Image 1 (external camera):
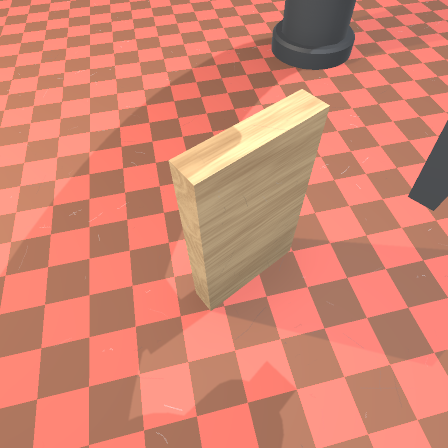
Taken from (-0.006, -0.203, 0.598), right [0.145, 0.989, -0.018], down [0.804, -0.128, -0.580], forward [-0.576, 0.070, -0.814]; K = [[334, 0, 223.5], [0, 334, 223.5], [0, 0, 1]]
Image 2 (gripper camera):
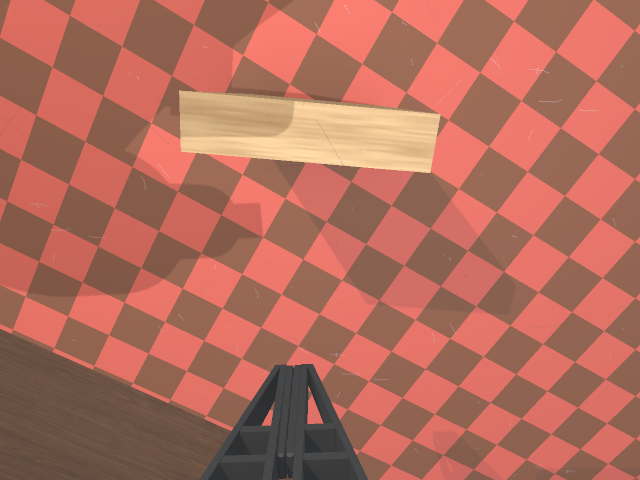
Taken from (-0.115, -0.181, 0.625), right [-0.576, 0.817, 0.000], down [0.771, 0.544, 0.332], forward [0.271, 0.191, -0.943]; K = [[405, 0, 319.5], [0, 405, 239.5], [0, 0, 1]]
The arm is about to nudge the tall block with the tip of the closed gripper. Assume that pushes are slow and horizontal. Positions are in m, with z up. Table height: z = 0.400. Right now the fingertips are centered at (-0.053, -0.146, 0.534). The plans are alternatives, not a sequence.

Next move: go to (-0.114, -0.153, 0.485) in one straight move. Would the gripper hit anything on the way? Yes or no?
Yes

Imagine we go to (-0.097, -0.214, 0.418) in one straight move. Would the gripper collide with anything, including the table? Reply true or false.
true
